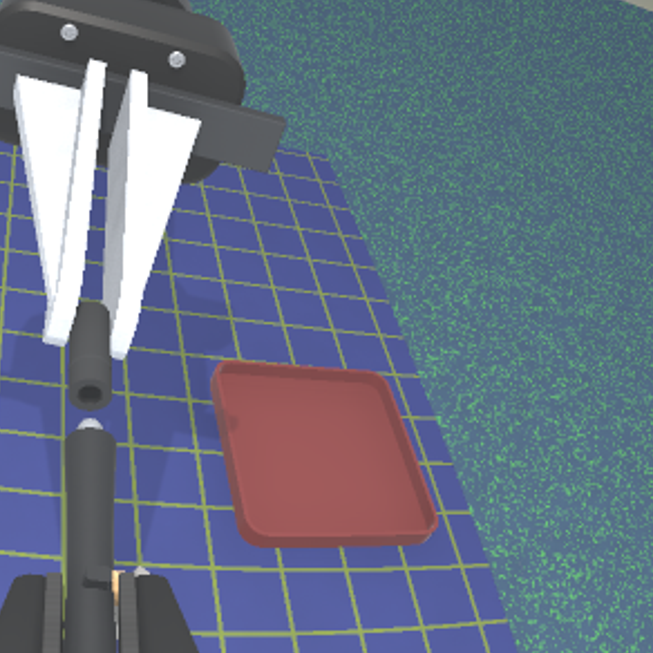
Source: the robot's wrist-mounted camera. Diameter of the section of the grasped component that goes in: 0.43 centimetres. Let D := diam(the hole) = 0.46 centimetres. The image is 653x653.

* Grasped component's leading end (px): (90, 425)
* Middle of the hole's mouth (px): (90, 395)
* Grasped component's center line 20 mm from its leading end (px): (90, 515)
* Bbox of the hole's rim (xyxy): [77, 386, 102, 404]
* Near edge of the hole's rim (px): (90, 385)
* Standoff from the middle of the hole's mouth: 7.7 mm
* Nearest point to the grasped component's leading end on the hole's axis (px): (90, 425)
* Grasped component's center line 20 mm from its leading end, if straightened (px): (90, 515)
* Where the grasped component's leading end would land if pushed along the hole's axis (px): (90, 395)
